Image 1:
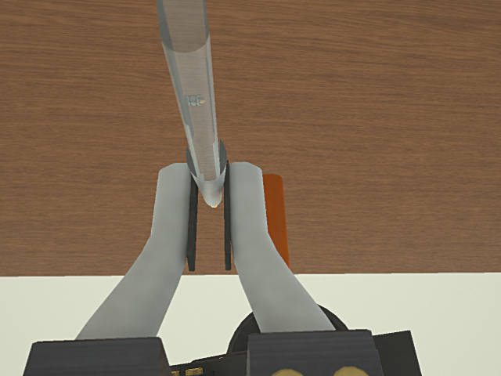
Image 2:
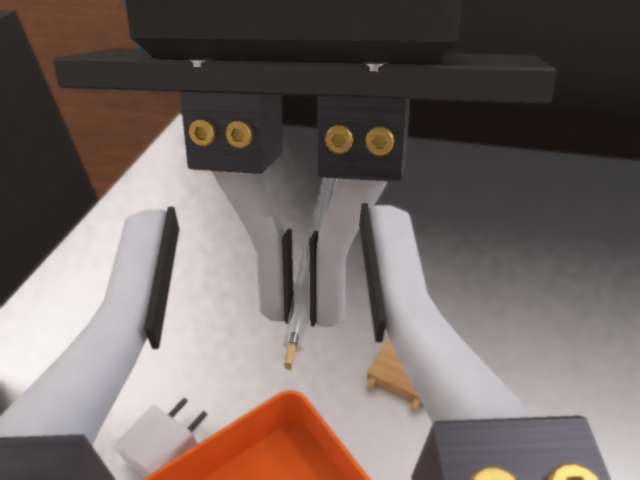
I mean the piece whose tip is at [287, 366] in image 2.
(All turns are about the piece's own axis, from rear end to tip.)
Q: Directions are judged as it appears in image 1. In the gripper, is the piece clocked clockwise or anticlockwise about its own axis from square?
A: Anticlockwise
